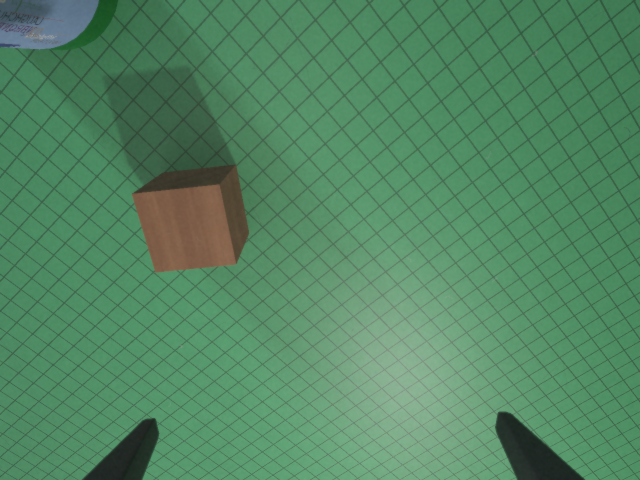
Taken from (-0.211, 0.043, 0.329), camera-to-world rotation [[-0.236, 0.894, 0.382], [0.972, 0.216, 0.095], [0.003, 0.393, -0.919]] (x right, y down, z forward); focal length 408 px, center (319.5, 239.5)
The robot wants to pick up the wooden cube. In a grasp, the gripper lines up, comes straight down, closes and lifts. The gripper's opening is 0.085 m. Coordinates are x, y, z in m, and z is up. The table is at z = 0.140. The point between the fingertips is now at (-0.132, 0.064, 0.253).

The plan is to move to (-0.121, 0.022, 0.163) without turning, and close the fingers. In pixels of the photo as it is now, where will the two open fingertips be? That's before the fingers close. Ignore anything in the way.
(133, 265) and (320, 261)

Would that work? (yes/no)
no
